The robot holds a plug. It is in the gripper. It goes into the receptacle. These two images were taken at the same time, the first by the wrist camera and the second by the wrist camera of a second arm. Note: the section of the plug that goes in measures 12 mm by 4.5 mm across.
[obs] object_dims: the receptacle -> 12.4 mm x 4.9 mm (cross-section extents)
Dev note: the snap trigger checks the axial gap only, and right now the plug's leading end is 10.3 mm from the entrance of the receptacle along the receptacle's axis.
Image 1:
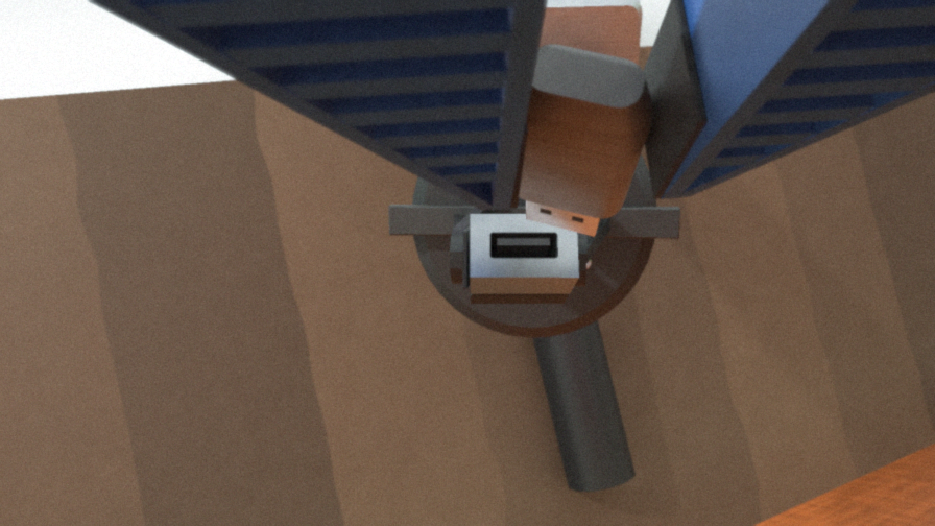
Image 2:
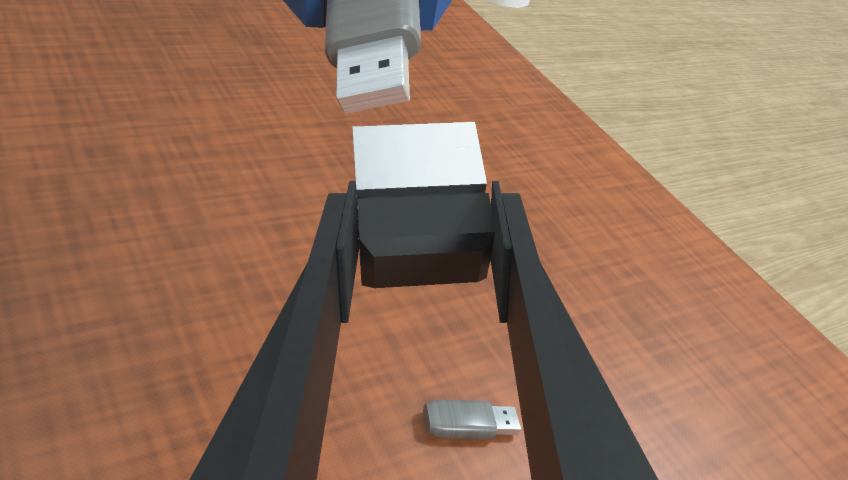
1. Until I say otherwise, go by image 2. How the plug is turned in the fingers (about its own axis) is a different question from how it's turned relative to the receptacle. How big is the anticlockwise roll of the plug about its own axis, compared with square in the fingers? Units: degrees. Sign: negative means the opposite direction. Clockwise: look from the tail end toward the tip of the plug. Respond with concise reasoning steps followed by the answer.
Across its tip, its midline runs from x=339, y=106 to x=407, y=92
Square in the fingers, that would run from x=338, y=97 to x=408, y=101
So it's rolled about 21° clockwise
So: -21
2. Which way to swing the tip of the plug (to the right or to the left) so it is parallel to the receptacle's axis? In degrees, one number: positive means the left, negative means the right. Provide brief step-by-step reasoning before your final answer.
Tip at x=373, y=99
20 mm back along its center line: x=372, y=20
If it were straight, that would be at x=366, y=25
The difference has a component of 6.6 px to the right
At about 5.37 px/mm, that's 6.6 / 5.37 = 1.2 mm
Its tail end leans asin(1.2 / 20) = 3° that way, so its tip points to the left
So: -3
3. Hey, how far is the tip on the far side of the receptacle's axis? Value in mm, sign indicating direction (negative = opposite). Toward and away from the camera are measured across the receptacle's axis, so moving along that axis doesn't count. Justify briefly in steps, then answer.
Image 2: tip at x=373, y=99, receptacle at x=412, y=150
Image 1: tip at x=563, y=216, receptacle at x=523, y=245
Let g be the gap along the axis, d the offset away from image 2's camera, and s the offset to the right in image 2
s ≈ -5.8 mm
In image 2 it looks 9.4 mm out along the axis: 0.74 g - 0.68 d - 0.02 s = 9.4
In image 1 it looks 6.2 mm out along the axis: 0.3 g - 0.94 d - 0.13 s = 6.2
Solving: g = 10.2 mm, d = -2.5 mm
So: -2.5
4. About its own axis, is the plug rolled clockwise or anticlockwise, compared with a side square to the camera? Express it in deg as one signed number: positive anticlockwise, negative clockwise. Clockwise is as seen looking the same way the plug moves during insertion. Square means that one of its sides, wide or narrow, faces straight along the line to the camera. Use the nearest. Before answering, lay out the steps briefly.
Across its tip, its midline runs from x=339, y=106 to x=407, y=92
Square to the camera, that would run from x=338, y=99 to x=408, y=100
So it's rolled about 17° clockwise
So: -17
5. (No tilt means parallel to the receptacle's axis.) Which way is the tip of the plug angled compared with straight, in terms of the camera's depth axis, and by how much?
Away from the camera, 3°
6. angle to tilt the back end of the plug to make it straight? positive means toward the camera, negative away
-3°
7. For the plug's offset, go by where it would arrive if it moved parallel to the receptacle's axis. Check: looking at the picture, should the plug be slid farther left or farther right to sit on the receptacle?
Farther right
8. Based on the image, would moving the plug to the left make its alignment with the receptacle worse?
Yes
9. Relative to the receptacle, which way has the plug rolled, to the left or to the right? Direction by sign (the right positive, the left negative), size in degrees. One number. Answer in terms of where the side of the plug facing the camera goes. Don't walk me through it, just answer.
-17
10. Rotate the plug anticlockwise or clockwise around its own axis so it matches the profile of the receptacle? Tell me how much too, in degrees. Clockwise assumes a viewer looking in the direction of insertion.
anticlockwise, 17 deg
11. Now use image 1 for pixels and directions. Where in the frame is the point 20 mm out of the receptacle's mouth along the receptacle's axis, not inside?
x=532, y=207
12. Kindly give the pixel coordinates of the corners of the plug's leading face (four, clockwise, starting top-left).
x=532, y=196, x=601, y=213, x=594, y=237, x=525, y=219
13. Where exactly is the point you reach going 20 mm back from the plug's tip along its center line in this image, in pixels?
x=571, y=162
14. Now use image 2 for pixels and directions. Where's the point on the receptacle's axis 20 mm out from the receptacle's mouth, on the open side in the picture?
x=402, y=69
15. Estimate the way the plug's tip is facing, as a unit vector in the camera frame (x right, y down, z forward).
[0.04, 0.84, -0.54]
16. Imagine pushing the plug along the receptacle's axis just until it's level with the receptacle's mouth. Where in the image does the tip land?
x=377, y=143
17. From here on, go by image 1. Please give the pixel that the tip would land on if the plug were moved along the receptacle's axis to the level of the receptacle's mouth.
x=556, y=235
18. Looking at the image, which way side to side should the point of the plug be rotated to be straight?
Left
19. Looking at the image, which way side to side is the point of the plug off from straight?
Right
